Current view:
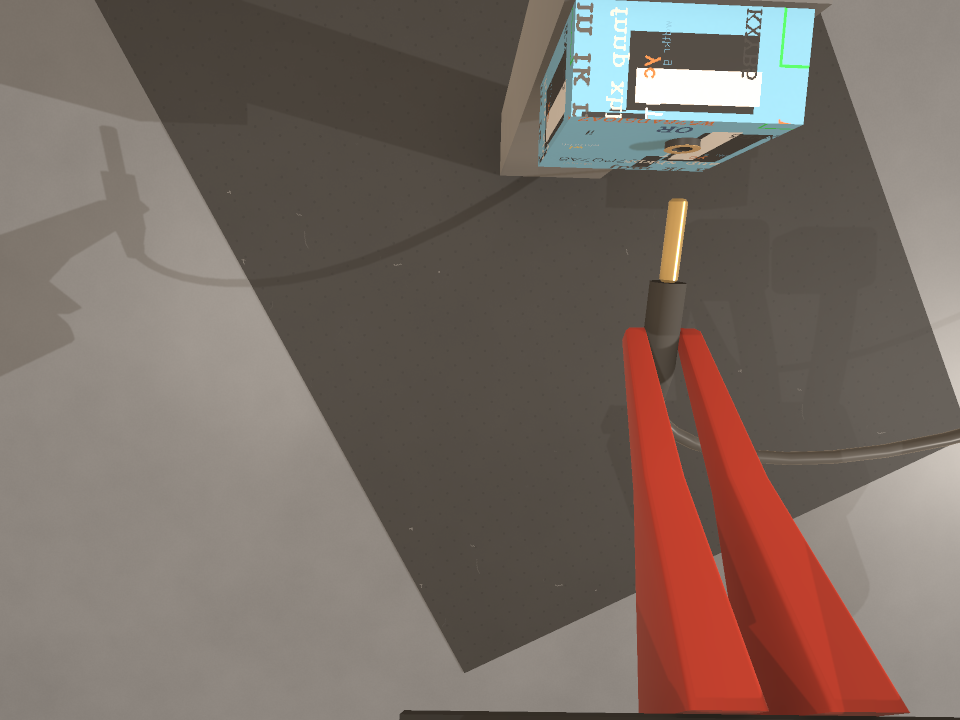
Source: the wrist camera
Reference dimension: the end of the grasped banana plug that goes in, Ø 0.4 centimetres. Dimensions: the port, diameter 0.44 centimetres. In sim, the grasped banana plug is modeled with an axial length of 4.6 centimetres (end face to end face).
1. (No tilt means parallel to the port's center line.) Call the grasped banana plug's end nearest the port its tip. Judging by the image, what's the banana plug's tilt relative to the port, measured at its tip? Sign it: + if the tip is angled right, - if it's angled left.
3°
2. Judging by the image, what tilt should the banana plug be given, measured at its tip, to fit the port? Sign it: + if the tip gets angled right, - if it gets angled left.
-3°
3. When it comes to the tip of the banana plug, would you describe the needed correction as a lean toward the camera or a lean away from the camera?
Away
